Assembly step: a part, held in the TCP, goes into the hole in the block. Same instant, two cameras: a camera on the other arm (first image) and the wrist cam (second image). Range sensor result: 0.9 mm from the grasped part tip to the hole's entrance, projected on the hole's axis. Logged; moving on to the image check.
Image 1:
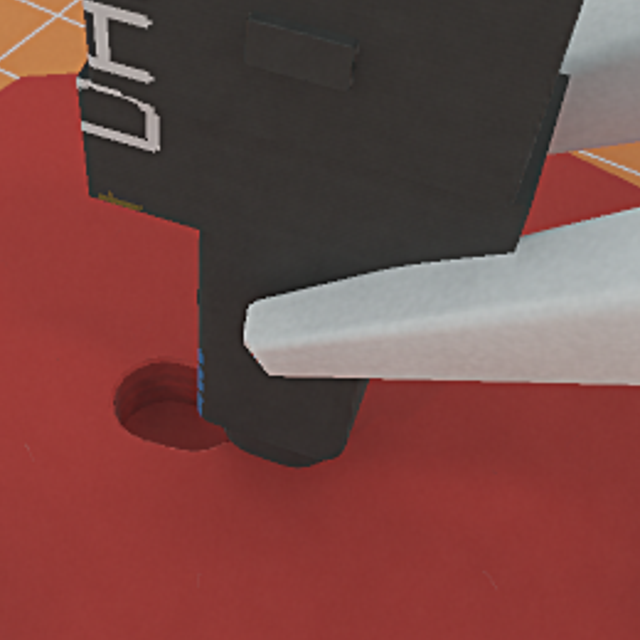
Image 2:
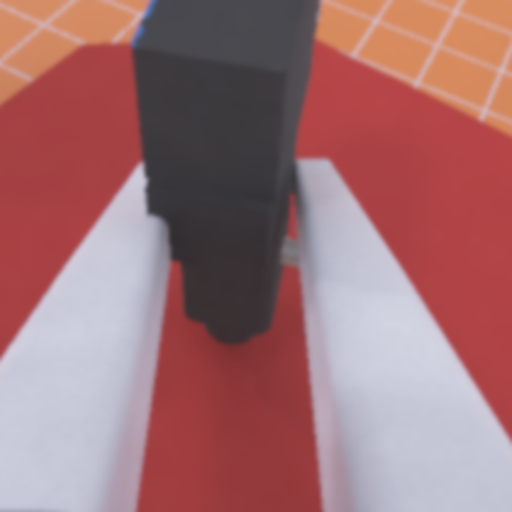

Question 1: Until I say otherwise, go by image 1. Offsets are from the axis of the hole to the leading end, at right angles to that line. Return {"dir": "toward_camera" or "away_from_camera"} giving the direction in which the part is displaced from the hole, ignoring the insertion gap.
{"dir": "toward_camera"}
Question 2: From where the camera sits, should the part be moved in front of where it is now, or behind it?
behind
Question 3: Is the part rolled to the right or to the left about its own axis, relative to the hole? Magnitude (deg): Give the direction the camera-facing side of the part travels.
Left, 2 degrees
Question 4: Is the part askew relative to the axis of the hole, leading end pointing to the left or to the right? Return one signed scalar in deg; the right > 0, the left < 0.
-3
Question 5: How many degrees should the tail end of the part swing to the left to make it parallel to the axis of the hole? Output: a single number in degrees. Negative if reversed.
3
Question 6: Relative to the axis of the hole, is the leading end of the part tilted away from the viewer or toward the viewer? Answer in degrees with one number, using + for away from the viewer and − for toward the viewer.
7
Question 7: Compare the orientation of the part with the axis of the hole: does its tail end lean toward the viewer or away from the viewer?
Toward
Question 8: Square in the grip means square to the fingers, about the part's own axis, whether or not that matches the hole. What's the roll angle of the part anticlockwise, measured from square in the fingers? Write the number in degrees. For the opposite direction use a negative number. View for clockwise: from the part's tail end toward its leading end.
-12
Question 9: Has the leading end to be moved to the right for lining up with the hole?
No
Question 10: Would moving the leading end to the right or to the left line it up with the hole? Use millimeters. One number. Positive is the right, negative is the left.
-12.3
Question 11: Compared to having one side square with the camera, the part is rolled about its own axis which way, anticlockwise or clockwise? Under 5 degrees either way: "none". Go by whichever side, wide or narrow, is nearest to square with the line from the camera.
Clockwise
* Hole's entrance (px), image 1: [179, 402]
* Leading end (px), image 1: [280, 426]
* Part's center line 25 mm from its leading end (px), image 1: [295, 304]
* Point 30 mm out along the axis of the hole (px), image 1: [163, 227]
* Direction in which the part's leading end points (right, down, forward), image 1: [-0.01, 0.55, 0.84]
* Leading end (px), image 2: [235, 308]
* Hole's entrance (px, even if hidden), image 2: [248, 251]
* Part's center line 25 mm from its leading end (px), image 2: [237, 225]
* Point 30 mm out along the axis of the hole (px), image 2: [271, 141]
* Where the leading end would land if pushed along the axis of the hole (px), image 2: [234, 311]
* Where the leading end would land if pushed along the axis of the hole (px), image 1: [280, 430]
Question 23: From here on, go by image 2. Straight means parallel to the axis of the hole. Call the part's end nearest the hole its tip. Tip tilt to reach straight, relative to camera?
5° toward the camera.
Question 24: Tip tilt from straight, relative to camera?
5° away from the camera.
